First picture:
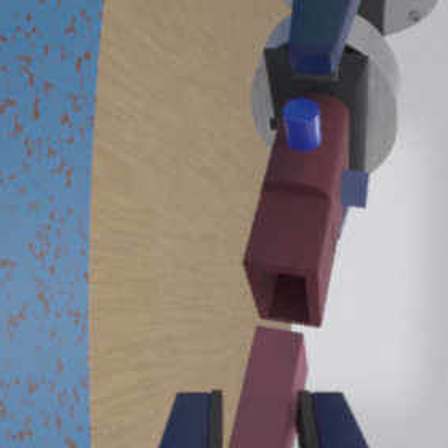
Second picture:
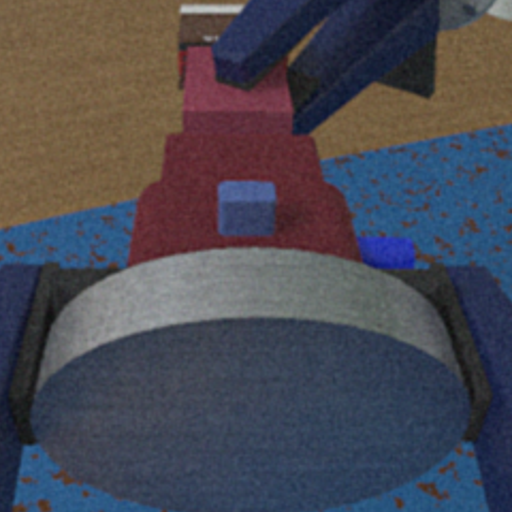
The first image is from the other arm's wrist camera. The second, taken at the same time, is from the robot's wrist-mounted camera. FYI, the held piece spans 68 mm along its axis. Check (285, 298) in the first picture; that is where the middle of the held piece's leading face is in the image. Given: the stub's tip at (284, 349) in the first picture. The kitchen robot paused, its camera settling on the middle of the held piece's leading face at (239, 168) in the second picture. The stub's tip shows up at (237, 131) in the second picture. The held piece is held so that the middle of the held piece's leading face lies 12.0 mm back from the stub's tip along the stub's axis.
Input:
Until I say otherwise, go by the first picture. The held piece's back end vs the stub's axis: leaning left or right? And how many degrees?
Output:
0 degrees

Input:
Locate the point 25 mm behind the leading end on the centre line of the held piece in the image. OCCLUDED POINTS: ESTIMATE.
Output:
(305, 207)

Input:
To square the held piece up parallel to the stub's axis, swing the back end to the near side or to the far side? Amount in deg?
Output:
0 degrees

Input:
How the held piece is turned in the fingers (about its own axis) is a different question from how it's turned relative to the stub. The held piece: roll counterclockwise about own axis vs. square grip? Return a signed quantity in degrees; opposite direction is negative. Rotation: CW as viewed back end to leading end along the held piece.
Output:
0

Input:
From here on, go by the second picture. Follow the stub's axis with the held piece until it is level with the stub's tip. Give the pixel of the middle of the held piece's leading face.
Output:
(238, 140)

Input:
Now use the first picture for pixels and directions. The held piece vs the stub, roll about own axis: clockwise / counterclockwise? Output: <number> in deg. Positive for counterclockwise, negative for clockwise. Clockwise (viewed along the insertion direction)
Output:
0

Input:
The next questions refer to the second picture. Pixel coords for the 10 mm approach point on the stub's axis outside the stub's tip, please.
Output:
(238, 154)

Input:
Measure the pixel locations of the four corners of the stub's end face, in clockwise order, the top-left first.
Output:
(182, 110), (292, 111), (290, 151), (183, 150)

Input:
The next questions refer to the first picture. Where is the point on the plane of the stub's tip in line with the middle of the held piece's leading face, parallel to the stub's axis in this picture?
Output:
(274, 347)

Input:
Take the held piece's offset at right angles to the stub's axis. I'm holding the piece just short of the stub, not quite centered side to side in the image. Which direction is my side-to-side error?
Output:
Leftward.

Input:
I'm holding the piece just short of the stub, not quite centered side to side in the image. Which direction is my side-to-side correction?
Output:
Rightward.

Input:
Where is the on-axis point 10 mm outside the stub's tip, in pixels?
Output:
(293, 307)

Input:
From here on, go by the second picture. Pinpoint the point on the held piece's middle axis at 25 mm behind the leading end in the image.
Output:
(243, 240)
